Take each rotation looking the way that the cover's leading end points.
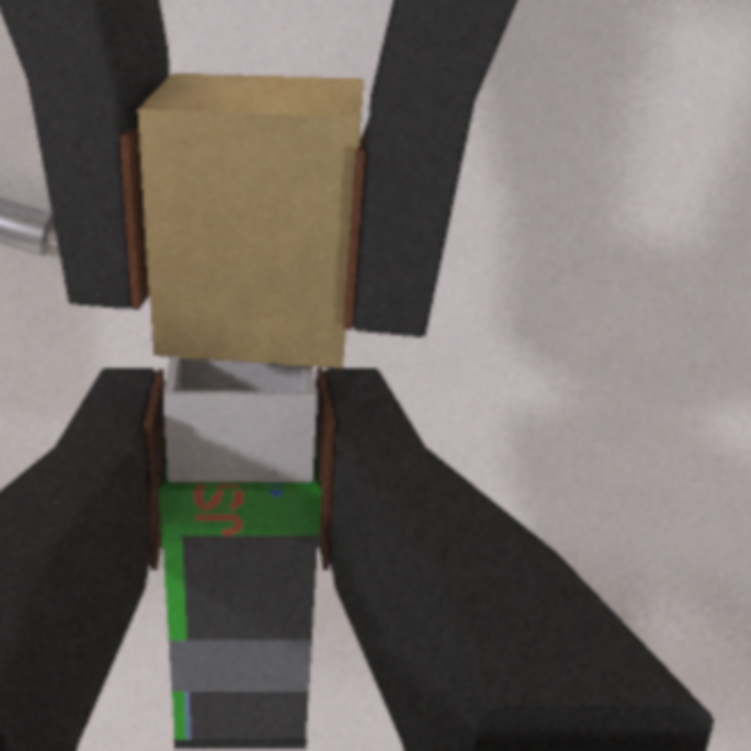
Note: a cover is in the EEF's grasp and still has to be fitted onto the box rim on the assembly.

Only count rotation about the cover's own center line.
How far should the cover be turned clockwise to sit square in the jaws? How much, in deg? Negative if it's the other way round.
4
